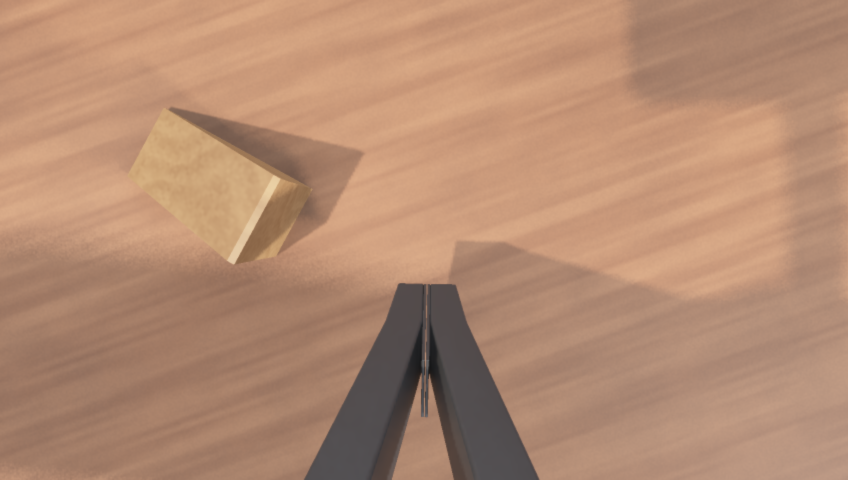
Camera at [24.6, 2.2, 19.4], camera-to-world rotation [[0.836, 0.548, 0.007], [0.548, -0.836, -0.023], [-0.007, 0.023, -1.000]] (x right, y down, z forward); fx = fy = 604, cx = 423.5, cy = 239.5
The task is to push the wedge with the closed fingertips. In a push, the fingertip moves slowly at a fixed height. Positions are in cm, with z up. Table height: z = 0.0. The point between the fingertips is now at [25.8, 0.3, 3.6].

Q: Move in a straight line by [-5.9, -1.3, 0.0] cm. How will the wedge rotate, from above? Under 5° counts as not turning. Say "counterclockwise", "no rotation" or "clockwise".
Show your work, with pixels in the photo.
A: The push goes from [426, 309] to [212, 226].
In the photo, it goes mostly left.
The center of mass is at [228, 191]. Projected to the push's height, it's at [200, 187].
The push's line passes below the center of mass.
Pushing left, below the center of mass, turns it clockwise.
Answer: clockwise

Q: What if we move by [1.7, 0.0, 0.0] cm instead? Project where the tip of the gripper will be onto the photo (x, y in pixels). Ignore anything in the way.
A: [481, 345]

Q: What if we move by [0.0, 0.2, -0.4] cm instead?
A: [430, 301]

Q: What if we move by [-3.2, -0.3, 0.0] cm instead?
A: [317, 249]

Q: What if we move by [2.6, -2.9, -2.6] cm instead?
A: [445, 423]
